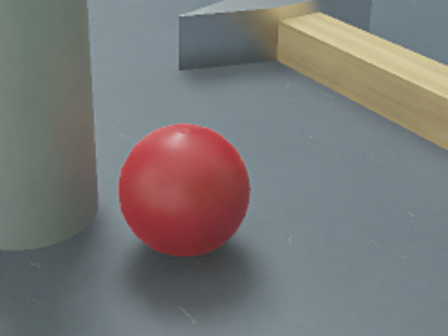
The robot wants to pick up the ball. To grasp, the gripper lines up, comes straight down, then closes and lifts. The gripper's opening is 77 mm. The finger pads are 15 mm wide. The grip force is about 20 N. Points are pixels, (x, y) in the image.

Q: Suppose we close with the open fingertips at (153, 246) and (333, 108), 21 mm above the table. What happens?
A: It slips out as the fingers close.
